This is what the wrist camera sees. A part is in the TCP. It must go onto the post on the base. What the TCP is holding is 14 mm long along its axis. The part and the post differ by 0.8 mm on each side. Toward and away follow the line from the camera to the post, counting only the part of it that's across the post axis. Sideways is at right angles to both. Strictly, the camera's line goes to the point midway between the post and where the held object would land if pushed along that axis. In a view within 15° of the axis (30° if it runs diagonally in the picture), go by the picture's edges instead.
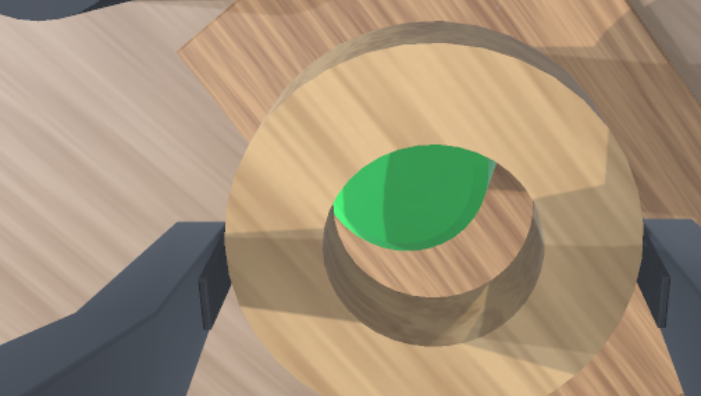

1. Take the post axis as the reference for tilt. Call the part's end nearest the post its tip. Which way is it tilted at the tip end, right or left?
left

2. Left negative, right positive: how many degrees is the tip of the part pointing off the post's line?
-10°

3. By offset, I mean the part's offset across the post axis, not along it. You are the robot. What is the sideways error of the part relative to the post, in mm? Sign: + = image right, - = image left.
+7 mm
